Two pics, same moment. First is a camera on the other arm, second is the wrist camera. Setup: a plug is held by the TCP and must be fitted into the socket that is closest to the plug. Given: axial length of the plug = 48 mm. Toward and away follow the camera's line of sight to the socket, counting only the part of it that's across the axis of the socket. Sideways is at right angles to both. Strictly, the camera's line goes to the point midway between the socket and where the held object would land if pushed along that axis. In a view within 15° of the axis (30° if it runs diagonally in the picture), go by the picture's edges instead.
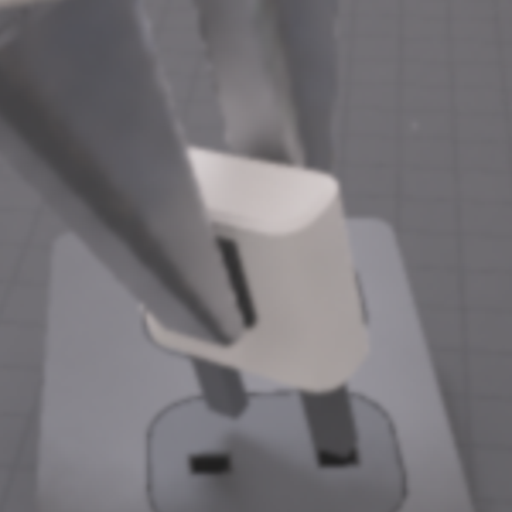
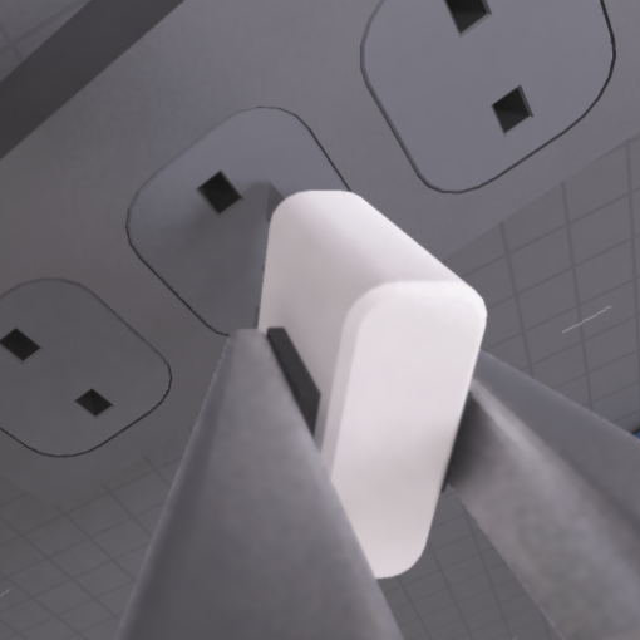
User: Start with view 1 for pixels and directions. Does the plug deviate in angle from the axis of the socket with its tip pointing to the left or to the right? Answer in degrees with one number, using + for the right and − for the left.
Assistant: 13
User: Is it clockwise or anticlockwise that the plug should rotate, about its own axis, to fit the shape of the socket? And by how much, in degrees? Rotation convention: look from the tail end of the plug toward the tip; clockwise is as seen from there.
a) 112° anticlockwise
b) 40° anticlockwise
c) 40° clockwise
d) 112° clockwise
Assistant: b
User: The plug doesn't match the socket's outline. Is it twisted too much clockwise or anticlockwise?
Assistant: clockwise
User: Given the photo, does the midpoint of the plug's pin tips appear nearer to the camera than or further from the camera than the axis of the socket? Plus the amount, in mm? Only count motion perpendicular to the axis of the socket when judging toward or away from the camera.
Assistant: further, 0.1 mm
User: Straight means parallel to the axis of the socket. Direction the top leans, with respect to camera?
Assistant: Toward the camera.
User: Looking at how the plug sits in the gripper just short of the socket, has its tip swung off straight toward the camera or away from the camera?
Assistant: Its tip has swung 2° away from the camera.
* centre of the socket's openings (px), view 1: x=274, y=459
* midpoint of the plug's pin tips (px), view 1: x=281, y=426
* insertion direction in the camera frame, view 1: [0.01, 0.67, 0.74]
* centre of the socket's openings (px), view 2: x=252, y=235
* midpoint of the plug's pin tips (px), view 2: x=271, y=262
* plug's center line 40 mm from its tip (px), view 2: x=361, y=405
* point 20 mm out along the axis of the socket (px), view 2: x=299, y=302
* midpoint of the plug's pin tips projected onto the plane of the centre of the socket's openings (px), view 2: x=255, y=239
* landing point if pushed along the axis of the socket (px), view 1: x=280, y=459
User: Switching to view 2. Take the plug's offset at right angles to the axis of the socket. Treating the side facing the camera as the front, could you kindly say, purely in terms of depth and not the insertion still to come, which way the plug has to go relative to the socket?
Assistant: Toward the front
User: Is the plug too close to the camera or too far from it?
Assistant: Too far
